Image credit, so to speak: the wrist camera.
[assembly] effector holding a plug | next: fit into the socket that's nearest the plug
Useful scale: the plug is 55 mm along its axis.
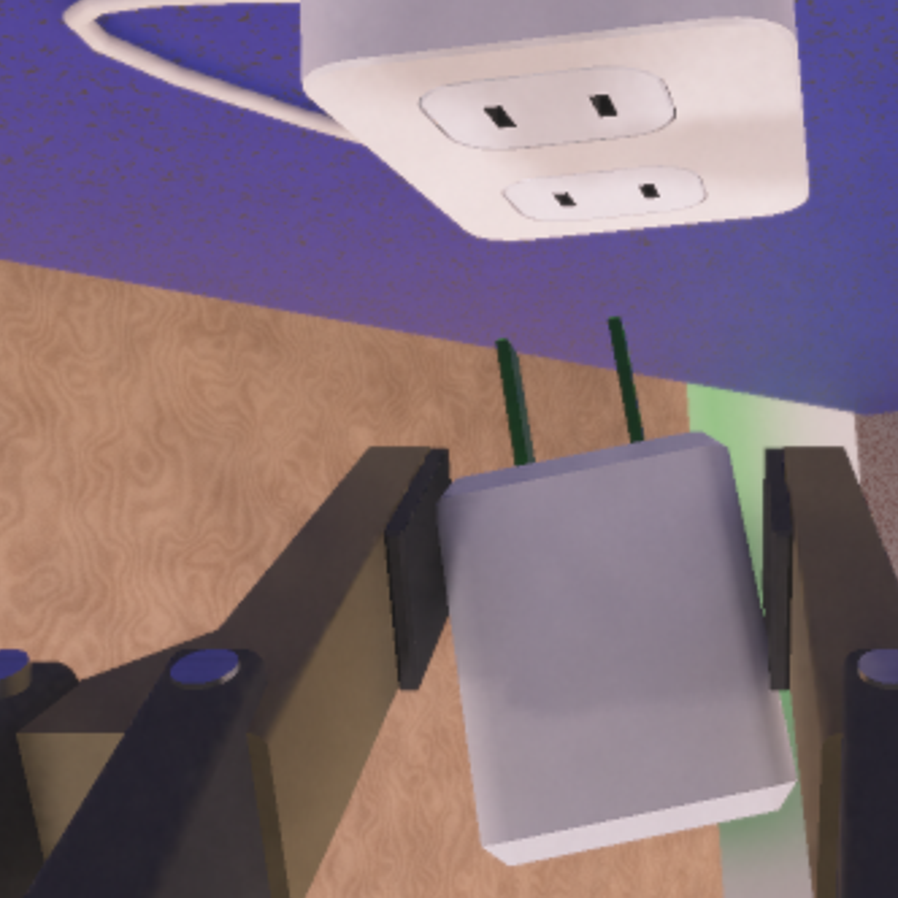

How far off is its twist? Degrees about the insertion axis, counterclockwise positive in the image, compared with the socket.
-6
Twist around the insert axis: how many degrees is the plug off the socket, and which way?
6°, clockwise
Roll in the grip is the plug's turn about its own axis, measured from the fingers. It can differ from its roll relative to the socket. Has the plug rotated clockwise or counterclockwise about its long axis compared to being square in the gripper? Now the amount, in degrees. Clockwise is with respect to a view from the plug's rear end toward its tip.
1 degree counterclockwise
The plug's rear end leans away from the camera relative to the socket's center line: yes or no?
no
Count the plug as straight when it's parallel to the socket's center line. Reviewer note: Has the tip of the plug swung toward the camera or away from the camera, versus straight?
The tip has swung 9° away from the camera.
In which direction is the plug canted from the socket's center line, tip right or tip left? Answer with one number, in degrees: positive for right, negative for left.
-6
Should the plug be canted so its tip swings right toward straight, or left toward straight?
Right
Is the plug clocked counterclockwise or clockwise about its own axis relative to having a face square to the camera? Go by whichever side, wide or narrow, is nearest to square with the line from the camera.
counterclockwise
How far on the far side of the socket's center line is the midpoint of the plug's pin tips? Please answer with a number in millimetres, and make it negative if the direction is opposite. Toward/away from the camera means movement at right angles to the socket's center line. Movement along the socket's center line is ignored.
-3.0
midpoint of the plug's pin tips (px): (561, 335)
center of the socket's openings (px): (551, 111)
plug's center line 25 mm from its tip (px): (598, 549)
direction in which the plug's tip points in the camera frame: [-0.19, -0.94, 0.27]
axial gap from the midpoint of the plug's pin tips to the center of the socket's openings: 27.8 mm
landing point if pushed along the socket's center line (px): (548, 102)
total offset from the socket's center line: 3.0 mm
